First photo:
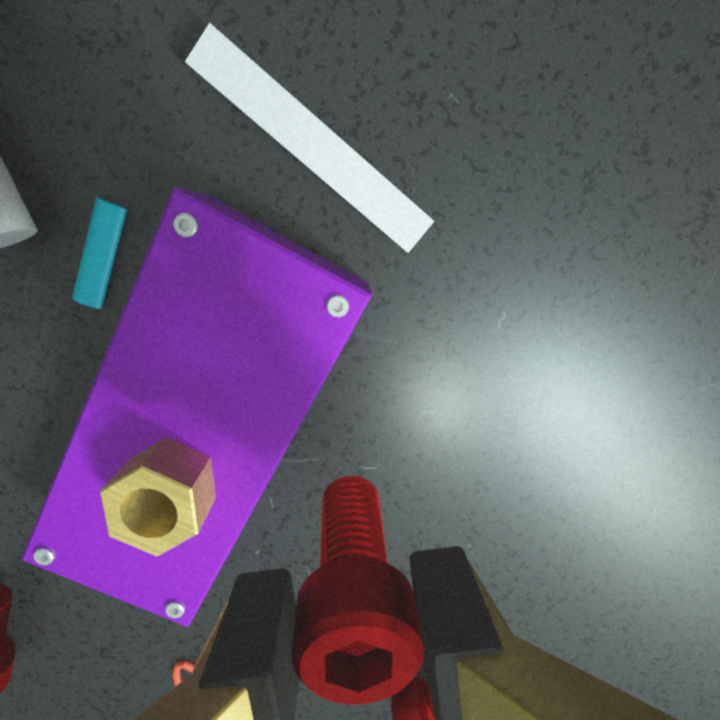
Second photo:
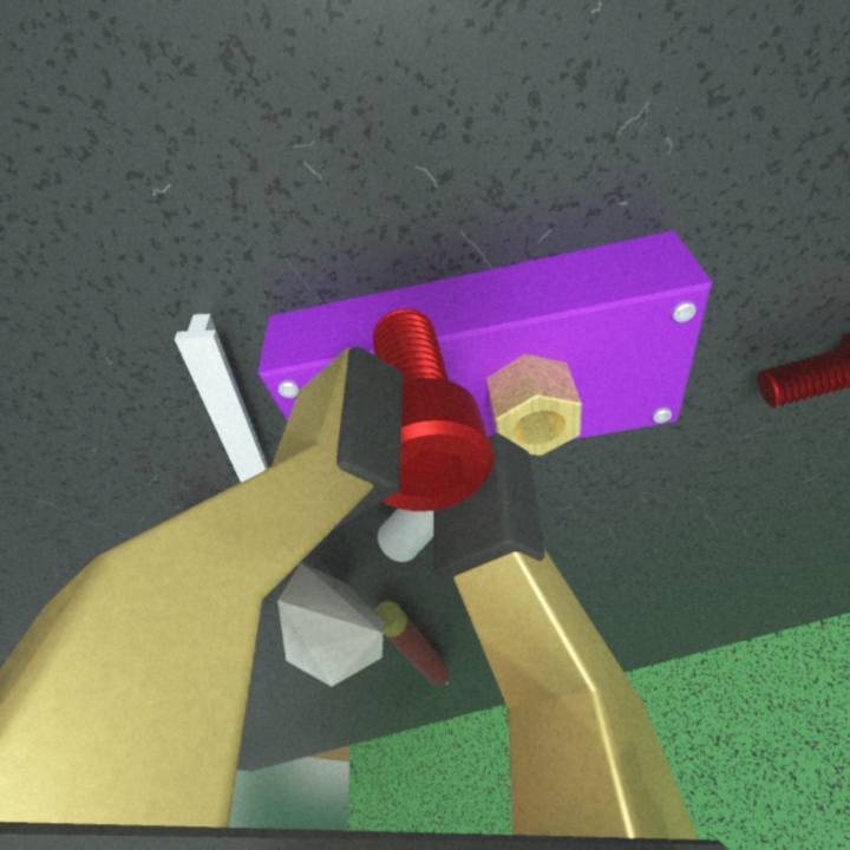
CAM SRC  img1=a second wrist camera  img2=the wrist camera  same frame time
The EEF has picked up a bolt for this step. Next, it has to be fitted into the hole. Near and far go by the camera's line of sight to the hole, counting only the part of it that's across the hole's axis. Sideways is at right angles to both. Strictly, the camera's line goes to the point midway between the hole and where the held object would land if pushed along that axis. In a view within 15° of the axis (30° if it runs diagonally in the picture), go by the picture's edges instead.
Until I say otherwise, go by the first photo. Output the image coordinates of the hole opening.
[148, 513]
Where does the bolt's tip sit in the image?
[350, 497]
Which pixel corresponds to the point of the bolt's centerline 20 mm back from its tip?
[354, 577]
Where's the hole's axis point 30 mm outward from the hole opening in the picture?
[61, 637]
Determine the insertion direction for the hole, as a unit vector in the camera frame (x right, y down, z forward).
[-0.01, -0.27, 0.96]
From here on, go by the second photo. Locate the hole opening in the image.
[539, 428]
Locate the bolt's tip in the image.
[403, 334]
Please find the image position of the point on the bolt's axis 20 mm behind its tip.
[416, 405]
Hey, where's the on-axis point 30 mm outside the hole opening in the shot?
[572, 545]
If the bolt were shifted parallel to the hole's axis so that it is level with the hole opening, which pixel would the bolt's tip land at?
[403, 332]
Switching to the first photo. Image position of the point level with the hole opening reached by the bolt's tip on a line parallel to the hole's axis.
[350, 495]
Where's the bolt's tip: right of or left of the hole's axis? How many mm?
39 mm right
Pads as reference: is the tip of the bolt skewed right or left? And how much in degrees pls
0°
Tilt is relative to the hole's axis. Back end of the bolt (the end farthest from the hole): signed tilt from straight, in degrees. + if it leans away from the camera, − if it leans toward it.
5°
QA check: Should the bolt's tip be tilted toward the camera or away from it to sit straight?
The tip should be tilted 5° away from the camera.
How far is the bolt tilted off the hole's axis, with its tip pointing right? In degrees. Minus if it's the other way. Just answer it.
-4
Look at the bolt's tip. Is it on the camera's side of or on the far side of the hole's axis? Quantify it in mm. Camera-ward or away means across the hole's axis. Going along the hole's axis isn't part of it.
19 mm to the camera's side
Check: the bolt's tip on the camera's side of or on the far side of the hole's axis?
Camera's side
